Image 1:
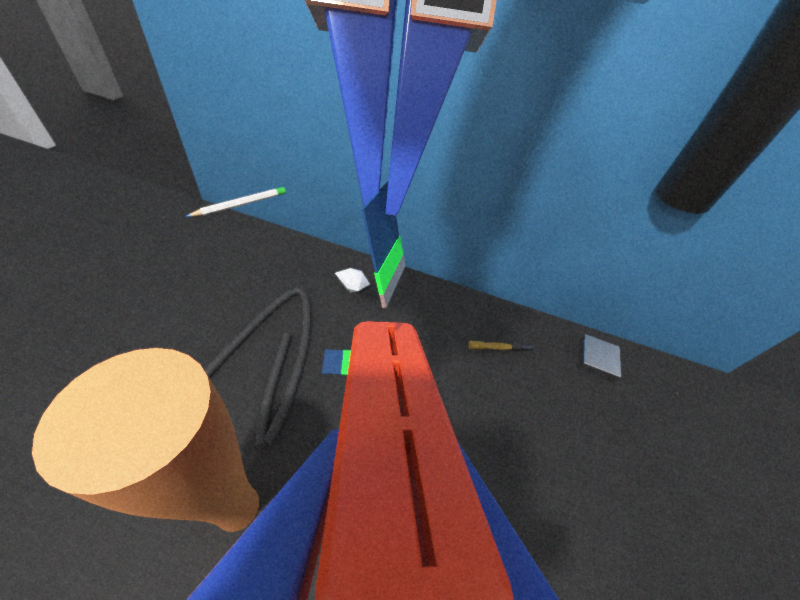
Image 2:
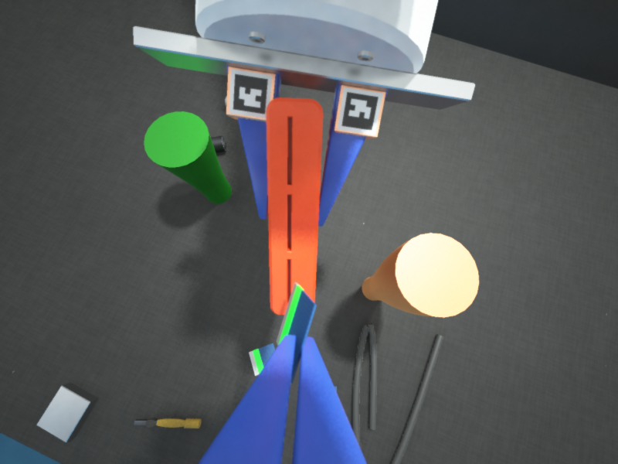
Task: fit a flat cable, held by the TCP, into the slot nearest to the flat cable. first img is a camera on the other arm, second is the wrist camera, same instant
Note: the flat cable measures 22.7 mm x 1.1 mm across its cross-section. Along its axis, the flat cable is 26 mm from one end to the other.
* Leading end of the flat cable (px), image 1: (394, 284)
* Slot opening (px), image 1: (392, 338)
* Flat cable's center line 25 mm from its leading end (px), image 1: (377, 196)
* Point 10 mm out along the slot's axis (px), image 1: (394, 304)
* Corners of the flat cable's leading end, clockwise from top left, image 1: (401, 266), (405, 265), (386, 307), (382, 307)
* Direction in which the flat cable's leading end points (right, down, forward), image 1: [0.16, 0.84, 0.52]
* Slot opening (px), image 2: (288, 284)
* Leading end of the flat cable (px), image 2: (286, 311)
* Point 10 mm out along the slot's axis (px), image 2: (287, 298)
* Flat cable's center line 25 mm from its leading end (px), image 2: (303, 342)
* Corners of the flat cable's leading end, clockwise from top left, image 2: (294, 282), (297, 283), (279, 341), (276, 341)
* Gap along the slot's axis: 15 mm
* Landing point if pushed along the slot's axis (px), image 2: (289, 289)
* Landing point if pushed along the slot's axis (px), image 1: (391, 335)

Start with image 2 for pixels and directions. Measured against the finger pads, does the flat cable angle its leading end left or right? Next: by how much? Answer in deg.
Left, 16°

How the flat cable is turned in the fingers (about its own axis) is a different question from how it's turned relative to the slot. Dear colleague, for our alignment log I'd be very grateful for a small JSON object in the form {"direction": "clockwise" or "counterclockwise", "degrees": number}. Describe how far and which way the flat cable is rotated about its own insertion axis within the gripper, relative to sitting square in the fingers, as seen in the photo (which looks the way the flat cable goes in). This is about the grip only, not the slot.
{"direction": "clockwise", "degrees": 12}

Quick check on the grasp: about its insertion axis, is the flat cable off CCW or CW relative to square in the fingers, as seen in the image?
CW

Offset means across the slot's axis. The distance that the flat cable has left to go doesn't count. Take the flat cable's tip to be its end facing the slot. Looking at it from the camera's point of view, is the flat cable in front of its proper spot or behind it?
behind

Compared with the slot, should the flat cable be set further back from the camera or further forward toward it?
Further forward

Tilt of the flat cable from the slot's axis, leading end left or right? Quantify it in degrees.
Left, 12°

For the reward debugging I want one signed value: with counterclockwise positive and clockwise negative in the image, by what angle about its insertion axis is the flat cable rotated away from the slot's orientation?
-19°

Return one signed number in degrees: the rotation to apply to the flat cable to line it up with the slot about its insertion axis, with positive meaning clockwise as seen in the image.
-19

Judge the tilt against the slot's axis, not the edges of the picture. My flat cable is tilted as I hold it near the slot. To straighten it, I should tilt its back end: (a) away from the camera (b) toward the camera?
a

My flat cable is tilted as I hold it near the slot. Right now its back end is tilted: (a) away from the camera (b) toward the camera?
b

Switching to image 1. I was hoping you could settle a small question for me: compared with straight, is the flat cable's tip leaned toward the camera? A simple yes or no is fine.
No

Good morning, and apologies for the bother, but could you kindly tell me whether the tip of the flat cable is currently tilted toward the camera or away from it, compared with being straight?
Away
